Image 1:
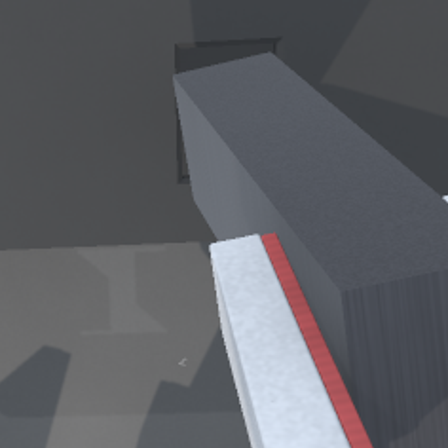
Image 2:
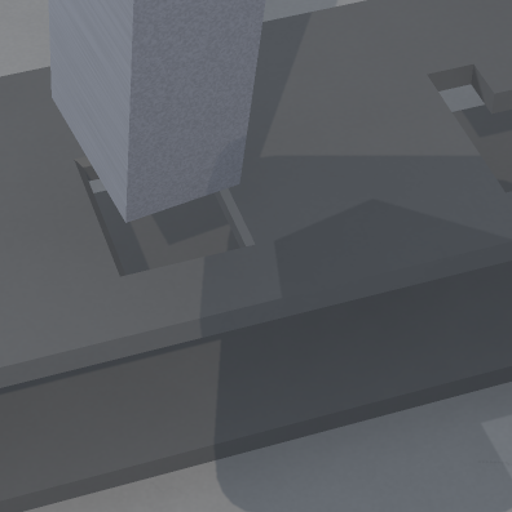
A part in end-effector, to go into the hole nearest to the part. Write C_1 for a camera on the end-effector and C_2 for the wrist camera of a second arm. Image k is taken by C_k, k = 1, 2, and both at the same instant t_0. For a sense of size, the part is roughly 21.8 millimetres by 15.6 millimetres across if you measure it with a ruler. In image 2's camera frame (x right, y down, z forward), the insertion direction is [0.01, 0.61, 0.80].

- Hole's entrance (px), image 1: [229, 112]
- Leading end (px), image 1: [231, 127]
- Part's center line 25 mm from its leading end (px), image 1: [274, 180]
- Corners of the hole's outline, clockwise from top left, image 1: [180, 48], [277, 43], [278, 174], [183, 178]
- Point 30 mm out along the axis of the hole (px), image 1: [267, 132]
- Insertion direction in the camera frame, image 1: [0.08, -0.19, 0.98]
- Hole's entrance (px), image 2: [162, 200]
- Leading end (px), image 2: [144, 140]
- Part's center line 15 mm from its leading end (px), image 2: [149, 51]
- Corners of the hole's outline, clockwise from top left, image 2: [82, 161], [195, 136], [246, 241], [125, 270]
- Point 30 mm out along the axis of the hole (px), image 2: [144, 1]
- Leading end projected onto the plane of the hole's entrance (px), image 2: [151, 209]
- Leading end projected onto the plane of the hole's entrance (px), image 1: [218, 120]
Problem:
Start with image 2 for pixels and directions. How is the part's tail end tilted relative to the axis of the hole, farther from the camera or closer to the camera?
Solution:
Closer
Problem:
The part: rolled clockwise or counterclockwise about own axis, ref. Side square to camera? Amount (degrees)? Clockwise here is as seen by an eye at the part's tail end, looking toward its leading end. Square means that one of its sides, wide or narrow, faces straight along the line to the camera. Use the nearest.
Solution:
28° counterclockwise
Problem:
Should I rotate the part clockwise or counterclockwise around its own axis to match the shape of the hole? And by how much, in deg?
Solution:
10° clockwise
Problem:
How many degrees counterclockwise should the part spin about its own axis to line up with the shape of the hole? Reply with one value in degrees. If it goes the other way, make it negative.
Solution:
-10
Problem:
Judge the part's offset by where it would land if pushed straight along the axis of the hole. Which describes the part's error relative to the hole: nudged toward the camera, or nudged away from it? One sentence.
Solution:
It's nudged toward the camera.
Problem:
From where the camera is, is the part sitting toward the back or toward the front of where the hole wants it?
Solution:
front
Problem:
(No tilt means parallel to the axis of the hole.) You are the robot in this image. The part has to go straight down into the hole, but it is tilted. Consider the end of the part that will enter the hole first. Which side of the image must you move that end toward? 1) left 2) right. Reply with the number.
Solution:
2
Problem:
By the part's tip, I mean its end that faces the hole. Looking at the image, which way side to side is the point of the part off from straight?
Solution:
Left
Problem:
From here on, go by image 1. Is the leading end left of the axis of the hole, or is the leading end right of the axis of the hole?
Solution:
Left
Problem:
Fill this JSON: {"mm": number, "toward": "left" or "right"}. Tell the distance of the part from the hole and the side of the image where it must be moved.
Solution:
{"mm": 1.7, "toward": "right"}
